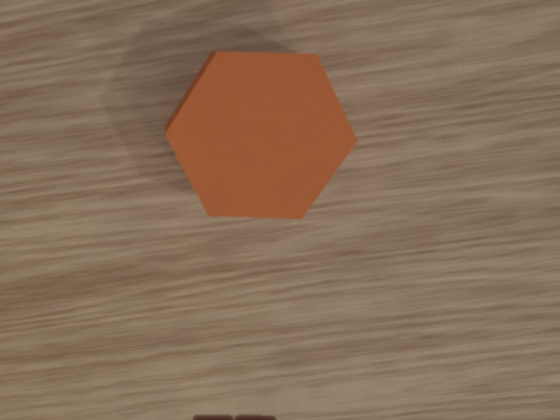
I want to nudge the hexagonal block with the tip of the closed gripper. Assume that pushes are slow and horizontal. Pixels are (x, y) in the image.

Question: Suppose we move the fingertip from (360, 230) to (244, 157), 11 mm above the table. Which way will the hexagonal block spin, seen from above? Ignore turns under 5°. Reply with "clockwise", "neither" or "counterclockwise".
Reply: clockwise

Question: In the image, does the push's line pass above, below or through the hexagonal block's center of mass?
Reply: Below it
